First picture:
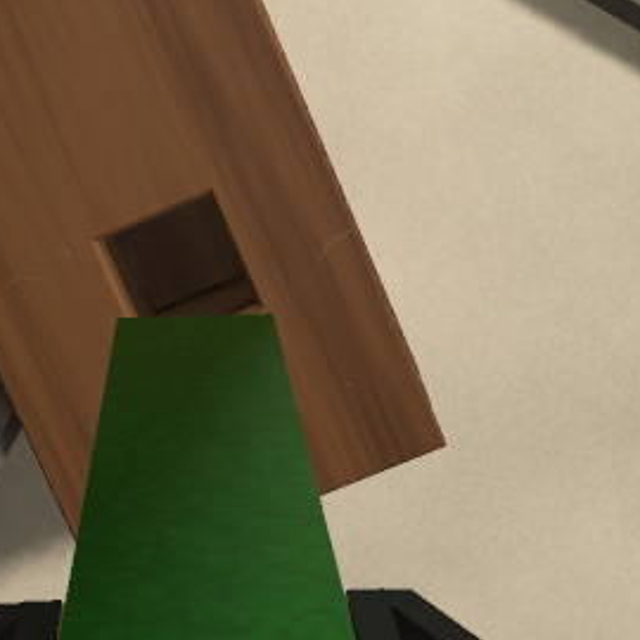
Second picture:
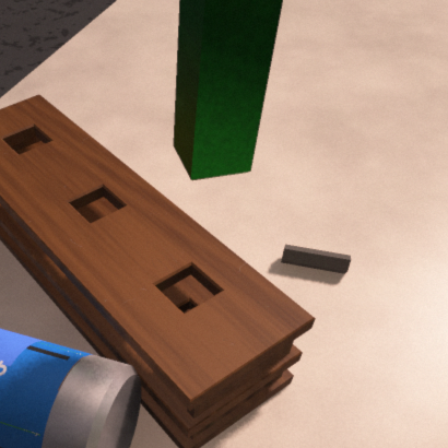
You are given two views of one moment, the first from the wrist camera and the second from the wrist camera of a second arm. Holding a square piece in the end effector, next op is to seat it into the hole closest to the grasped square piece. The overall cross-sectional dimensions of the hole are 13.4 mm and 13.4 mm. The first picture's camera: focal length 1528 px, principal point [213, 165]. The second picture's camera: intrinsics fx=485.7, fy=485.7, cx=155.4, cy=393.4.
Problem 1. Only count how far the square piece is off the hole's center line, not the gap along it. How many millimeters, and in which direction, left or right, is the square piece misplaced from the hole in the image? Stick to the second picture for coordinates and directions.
3.8 mm, right
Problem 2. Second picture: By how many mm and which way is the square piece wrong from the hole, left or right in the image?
3.8 mm right
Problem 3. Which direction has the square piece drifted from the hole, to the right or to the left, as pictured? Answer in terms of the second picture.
It has drifted to the right.
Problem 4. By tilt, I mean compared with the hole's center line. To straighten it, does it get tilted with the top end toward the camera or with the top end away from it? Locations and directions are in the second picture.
Top toward
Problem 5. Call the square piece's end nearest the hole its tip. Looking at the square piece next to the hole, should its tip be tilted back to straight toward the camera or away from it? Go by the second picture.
Its tip should be tilted back away from the camera.
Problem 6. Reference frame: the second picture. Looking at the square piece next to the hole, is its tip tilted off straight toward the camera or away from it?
Its tip is tilted off toward the camera.
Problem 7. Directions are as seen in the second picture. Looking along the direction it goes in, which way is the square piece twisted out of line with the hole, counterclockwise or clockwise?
It's twisted 22° clockwise out of line.
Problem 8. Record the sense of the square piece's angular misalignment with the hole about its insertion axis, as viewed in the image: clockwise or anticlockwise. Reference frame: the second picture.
clockwise
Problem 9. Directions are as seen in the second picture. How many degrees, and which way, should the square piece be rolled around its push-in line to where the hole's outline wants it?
22° counterclockwise.
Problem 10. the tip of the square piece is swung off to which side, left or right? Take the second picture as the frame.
left
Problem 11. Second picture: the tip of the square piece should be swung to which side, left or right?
right
